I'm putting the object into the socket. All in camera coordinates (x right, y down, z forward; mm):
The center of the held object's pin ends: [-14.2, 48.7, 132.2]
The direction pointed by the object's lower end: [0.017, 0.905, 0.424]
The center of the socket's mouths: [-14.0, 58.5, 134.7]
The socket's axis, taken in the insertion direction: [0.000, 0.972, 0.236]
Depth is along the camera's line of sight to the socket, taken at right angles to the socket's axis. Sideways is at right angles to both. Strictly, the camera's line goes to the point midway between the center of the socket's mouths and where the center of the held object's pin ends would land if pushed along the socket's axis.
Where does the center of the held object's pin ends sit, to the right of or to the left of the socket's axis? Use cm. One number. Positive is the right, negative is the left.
-0.02

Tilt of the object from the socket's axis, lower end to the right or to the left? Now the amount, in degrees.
2 deg right

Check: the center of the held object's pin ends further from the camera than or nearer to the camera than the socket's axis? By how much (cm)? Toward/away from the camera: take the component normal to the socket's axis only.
0.01 cm nearer

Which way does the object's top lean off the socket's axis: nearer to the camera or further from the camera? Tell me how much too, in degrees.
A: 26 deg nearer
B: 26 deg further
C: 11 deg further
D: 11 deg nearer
D
